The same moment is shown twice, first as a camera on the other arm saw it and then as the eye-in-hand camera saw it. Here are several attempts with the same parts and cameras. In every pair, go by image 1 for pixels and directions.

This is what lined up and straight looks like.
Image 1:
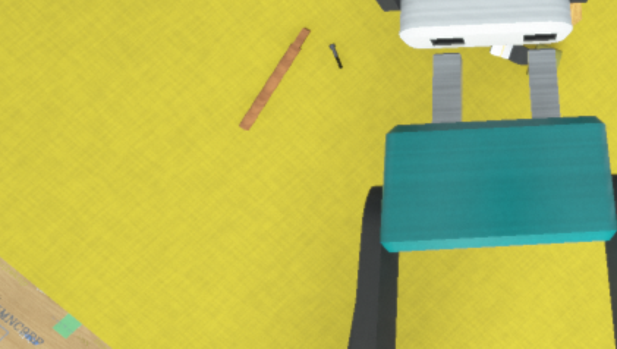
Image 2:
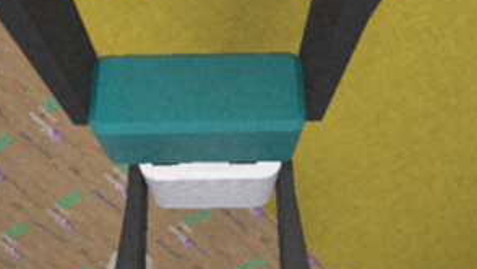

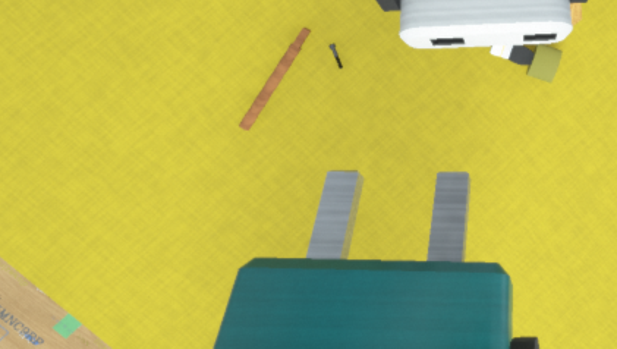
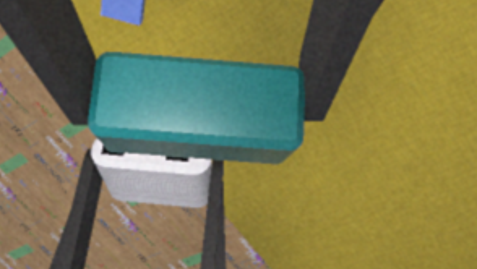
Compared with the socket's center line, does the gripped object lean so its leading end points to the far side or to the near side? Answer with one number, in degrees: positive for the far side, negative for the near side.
14
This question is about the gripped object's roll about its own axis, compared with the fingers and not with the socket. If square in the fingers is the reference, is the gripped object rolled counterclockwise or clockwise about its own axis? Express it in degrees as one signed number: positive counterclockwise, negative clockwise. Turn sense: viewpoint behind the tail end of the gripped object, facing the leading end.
-5
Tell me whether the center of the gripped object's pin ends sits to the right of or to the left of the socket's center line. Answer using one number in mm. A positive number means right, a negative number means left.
-20.3
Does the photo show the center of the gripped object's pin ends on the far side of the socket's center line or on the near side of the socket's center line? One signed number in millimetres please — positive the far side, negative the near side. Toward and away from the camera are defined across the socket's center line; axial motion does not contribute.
-4.7
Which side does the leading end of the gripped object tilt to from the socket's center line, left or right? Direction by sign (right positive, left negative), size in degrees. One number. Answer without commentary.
6
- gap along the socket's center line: 29.5 mm

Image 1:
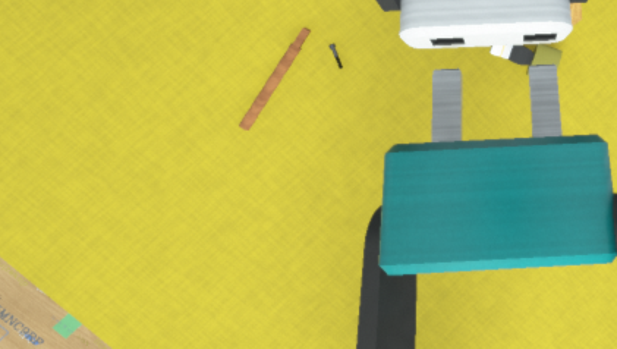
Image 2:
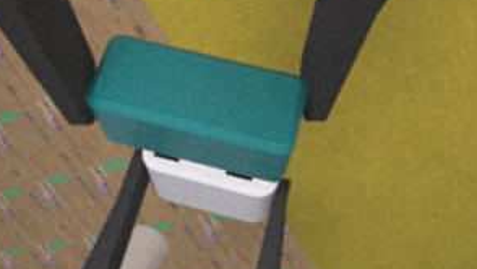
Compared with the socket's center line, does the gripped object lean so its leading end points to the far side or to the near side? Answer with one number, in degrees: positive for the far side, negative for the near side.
0
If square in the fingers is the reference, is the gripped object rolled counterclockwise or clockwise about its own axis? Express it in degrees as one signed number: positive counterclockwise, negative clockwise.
-16
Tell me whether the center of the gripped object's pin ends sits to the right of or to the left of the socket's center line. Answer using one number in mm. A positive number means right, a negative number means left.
0.0
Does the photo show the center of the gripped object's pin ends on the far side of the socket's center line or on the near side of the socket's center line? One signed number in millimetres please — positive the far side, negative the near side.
-0.1
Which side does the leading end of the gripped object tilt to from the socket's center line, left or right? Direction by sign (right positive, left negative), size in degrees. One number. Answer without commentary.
0
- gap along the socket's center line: 7.0 mm

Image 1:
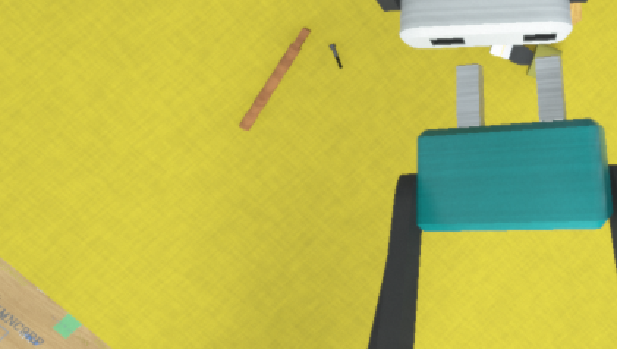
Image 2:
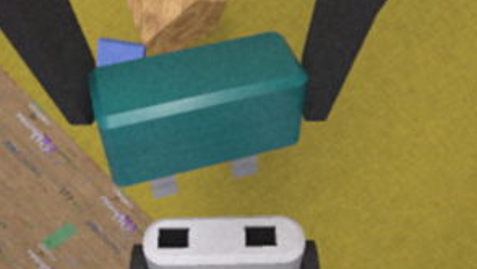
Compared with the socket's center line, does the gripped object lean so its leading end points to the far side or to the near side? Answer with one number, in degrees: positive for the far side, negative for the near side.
-5
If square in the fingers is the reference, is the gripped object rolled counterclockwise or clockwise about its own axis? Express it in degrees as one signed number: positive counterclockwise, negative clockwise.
16
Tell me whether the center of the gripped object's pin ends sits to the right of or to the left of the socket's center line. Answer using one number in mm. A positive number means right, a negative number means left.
3.4
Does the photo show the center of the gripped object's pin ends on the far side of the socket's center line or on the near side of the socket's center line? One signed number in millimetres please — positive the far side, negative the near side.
15.8
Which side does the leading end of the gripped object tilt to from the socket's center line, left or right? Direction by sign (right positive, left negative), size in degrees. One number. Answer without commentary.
0
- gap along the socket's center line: 1.1 mm
